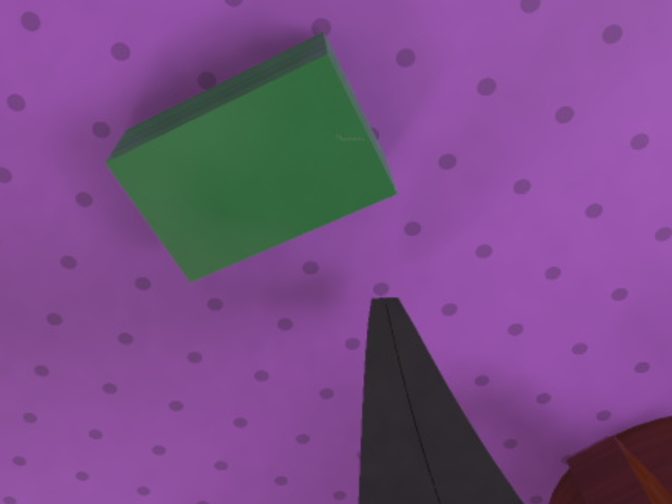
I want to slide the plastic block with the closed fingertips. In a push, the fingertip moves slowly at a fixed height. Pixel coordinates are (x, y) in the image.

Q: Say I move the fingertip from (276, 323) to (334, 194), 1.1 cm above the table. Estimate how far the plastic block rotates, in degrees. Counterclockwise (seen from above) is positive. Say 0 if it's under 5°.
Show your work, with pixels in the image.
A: In the image, it goes mostly up.
The center of mass is at (254, 160). Projected to the push's height, it's at (253, 168).
The push's line passes right of the center of mass.
Pushing up, right of the center of mass, turns it counterclockwise.
Answer: 24
